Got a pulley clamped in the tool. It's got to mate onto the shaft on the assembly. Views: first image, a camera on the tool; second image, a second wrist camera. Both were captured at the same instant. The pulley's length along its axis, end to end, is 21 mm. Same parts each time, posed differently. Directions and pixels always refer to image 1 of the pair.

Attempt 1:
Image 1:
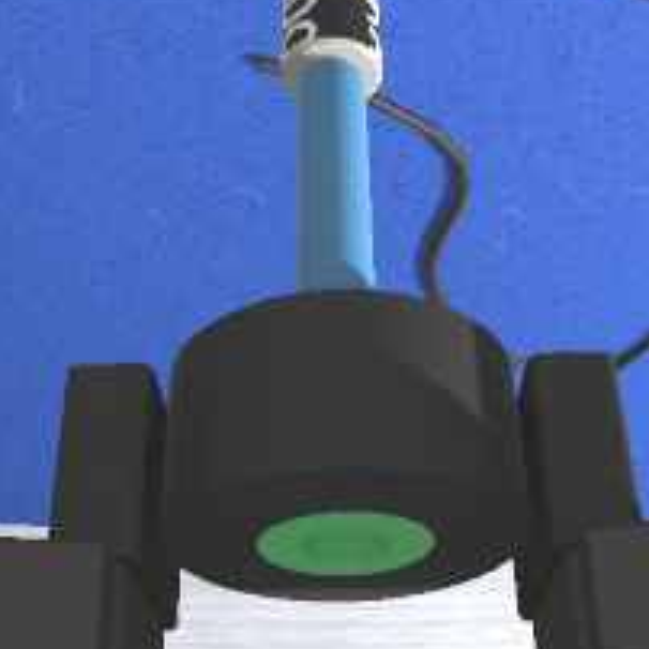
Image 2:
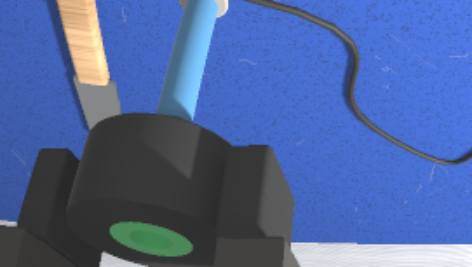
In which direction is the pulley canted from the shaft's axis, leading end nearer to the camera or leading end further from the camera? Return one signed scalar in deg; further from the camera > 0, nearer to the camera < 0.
3
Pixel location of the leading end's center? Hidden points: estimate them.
[341, 383]
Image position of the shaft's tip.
[336, 308]
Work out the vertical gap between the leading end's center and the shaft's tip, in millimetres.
10

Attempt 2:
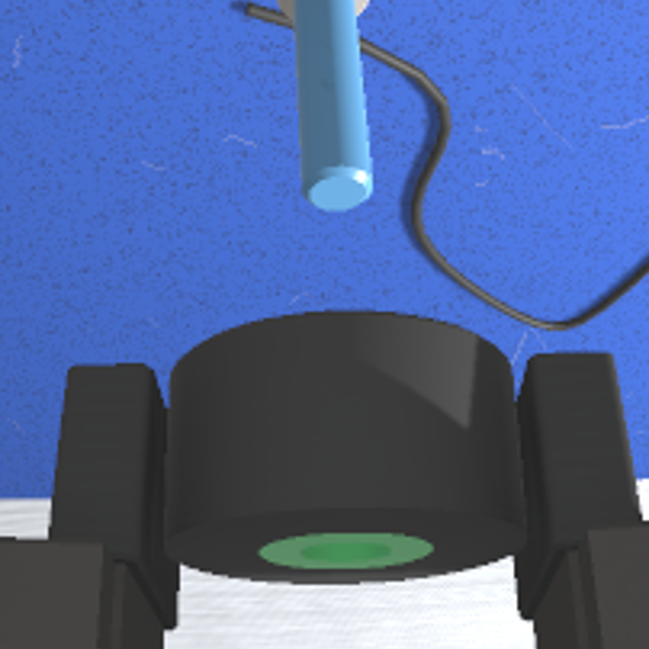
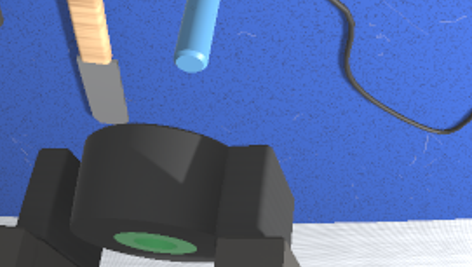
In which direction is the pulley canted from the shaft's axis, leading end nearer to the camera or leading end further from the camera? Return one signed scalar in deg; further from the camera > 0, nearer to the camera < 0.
-5
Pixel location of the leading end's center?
[341, 380]
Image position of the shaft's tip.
[337, 194]
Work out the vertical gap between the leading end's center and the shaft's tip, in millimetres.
29

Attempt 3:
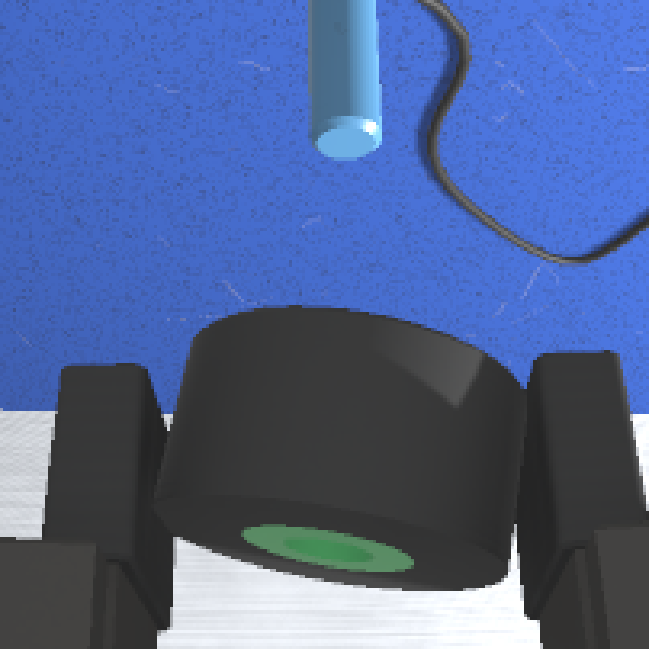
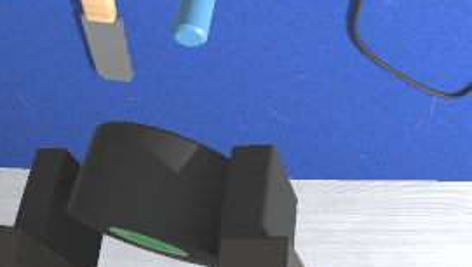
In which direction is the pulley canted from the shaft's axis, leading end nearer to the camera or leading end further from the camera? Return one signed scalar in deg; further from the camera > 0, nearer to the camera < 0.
0
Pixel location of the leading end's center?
[358, 381]
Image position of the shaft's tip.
[346, 143]
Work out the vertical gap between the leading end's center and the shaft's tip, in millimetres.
33
